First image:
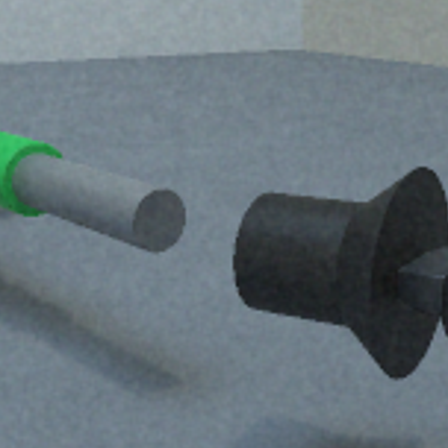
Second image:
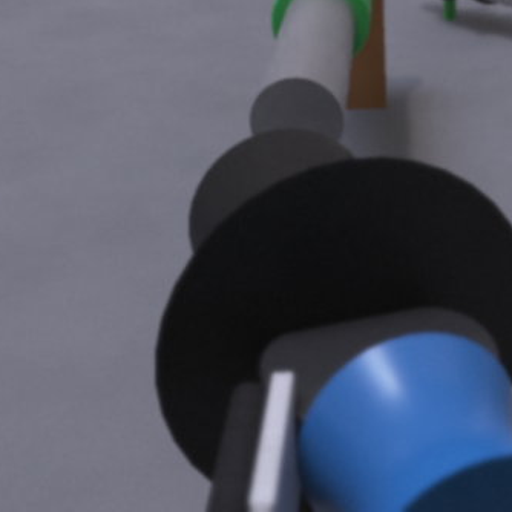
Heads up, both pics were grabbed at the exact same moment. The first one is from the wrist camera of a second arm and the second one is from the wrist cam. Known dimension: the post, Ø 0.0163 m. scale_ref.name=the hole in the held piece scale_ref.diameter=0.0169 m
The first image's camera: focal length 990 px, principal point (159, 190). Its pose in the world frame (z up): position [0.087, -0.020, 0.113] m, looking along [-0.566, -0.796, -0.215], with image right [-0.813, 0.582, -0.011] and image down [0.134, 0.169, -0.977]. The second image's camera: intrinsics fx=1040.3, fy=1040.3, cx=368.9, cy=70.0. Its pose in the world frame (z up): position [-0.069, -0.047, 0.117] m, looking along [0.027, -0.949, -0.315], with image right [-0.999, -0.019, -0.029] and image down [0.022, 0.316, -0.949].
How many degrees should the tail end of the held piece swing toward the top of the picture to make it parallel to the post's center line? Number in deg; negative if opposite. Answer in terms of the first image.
-9
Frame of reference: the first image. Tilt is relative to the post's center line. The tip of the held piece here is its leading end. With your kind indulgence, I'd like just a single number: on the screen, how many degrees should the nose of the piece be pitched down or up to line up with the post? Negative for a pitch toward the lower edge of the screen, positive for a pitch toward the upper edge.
+9°
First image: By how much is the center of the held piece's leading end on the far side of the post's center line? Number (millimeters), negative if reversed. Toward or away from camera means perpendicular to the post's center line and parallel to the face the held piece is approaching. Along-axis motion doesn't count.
0.9
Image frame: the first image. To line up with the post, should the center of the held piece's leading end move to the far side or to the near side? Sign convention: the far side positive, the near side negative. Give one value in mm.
-0.9
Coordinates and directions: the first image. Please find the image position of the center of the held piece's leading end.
(263, 250)
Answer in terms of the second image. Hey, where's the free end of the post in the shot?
(296, 122)
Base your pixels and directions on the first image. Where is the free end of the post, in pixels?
(159, 221)
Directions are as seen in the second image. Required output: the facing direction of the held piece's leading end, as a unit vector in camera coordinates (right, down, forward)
[-0.31, -0.27, 0.91]
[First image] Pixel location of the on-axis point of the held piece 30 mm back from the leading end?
(393, 270)
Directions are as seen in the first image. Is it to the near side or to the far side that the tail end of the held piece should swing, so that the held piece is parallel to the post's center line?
near side
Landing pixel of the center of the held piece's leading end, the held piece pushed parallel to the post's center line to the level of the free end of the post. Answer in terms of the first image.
(163, 218)
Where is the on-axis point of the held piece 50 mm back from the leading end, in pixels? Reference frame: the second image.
(404, 428)
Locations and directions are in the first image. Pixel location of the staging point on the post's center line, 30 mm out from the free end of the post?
(237, 246)
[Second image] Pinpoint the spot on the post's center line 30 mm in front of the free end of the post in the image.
(279, 197)
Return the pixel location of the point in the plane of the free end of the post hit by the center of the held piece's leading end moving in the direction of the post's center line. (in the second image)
(303, 119)
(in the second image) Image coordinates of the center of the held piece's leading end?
(282, 216)
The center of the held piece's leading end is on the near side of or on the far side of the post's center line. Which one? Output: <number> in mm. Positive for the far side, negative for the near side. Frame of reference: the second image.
-0.8
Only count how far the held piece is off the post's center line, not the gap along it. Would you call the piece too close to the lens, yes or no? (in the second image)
Yes
